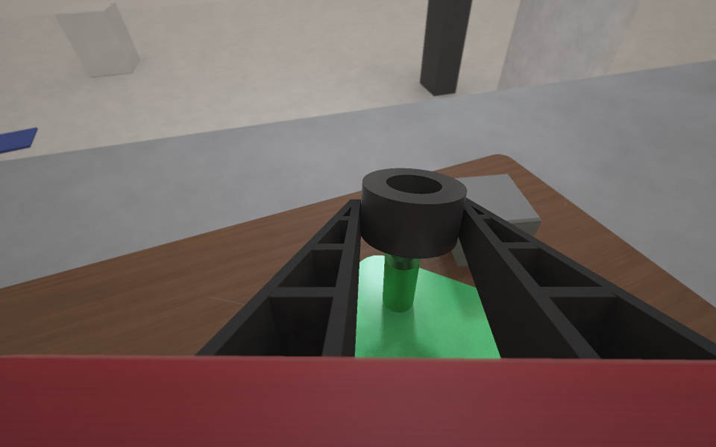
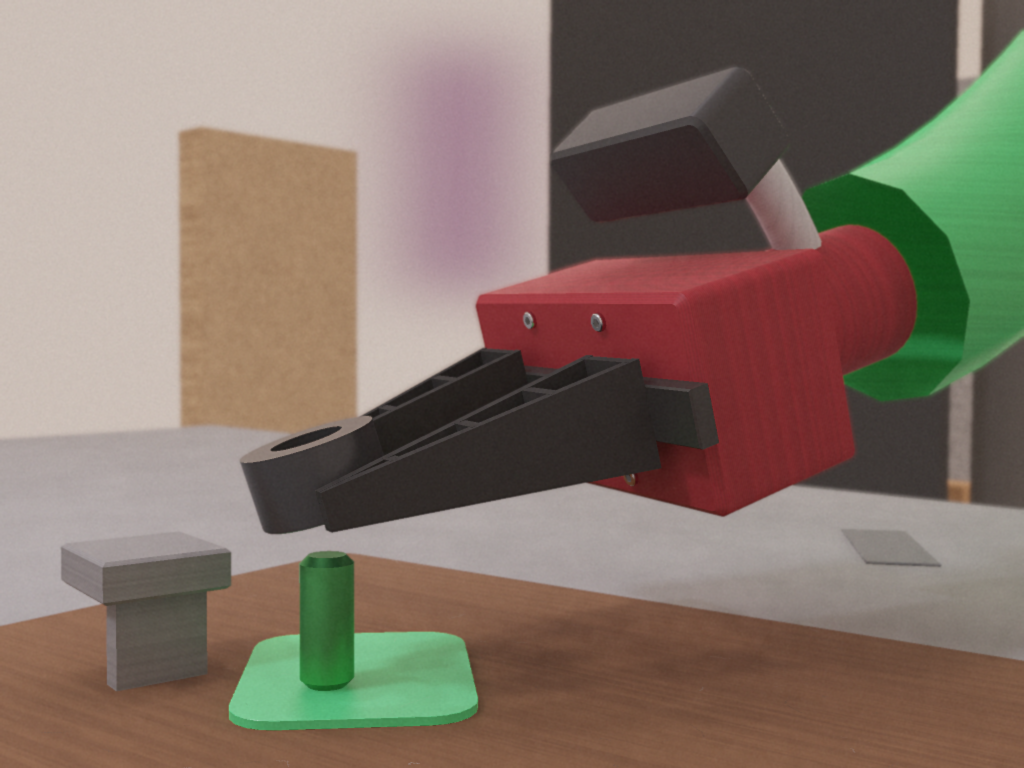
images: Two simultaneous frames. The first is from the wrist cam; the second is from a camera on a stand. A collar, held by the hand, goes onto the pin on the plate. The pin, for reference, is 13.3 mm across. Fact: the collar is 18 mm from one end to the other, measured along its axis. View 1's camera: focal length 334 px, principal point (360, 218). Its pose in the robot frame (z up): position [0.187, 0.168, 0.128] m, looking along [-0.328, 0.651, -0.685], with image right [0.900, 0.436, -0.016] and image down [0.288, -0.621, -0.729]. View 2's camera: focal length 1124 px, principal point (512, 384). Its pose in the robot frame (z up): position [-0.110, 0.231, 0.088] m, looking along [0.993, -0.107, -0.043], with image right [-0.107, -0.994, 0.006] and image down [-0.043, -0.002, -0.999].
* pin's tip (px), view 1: (403, 252)
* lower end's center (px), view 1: (407, 233)
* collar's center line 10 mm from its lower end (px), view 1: (411, 206)
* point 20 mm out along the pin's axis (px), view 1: (407, 212)
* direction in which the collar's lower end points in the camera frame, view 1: [-0.05, 0.90, 0.43]
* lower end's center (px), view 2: (329, 508)
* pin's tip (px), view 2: (326, 554)
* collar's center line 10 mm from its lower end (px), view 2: (316, 469)
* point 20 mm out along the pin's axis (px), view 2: (326, 472)
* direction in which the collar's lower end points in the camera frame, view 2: [0.28, 0.95, 0.15]
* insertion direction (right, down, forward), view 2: [-0.01, 1.00, 0.04]
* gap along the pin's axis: 1.1 cm
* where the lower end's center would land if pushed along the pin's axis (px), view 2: (329, 553)
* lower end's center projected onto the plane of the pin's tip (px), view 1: (405, 254)

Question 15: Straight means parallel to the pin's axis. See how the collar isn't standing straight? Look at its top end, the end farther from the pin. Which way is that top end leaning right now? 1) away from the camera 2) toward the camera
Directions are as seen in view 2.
2

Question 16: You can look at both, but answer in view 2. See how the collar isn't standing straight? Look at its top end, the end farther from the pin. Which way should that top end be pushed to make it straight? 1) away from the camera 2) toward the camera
1

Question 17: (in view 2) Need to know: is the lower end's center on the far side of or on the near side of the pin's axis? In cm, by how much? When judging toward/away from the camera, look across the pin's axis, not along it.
0.1 cm to the far side

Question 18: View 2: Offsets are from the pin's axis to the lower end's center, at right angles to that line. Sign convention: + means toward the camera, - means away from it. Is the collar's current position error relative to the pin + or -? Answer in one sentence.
The error is -.

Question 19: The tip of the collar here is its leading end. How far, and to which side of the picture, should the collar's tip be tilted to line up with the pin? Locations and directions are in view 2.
18° to the left

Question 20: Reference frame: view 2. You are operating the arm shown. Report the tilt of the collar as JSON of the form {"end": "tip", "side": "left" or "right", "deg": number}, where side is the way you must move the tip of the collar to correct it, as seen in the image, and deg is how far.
{"end": "tip", "side": "left", "deg": 18}
